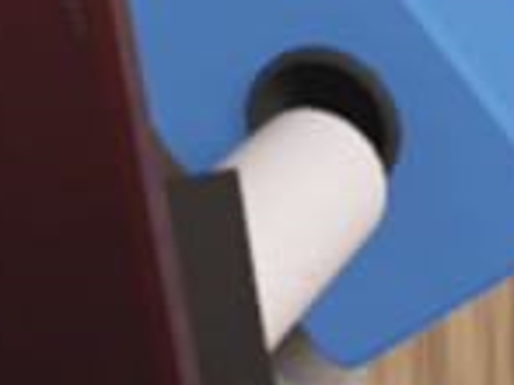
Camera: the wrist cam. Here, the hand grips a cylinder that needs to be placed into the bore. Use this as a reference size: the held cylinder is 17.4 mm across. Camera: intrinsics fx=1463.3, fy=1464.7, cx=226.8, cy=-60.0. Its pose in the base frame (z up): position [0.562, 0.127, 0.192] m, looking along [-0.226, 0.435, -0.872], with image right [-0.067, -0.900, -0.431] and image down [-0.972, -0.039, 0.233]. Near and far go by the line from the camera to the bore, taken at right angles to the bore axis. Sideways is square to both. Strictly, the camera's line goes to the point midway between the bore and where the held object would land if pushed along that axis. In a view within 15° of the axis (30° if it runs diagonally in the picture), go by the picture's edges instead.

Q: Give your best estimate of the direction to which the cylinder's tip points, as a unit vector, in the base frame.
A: [0.00, 0.00, -1.00]
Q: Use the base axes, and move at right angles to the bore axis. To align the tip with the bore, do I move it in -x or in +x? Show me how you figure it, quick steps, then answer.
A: Move down in the image ≈ -4.2 mm, along [-0.71, -0.71, 0.00]
Move away from the camera ≈ 1.3 mm, along [-0.71, 0.71, 0.00]
x: -4.2 × -0.71 + 1.3 × -0.71 = 2.1 mm
Final answer: +x
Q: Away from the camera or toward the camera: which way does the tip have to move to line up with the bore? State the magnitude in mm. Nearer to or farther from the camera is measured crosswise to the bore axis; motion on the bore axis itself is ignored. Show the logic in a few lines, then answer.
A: Tip at (314, 181), bore at (318, 128)
Gap along the axis ≈ 11.1 mm
Pushed straight in, it lands at (348, 147)
Its miss has a component of 8.8 px toward the camera
Scale that way ≈ 6.96 px/mm
Offset = 8.8 / 6.96 = 1.3 mm
Final answer: away, 1.3 mm
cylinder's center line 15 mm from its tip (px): (262, 233)
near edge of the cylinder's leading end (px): (361, 136)
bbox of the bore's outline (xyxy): [254, 60, 386, 194]
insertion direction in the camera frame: [0.43, -0.23, 0.87]
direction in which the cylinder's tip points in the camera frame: [0.43, -0.23, 0.87]
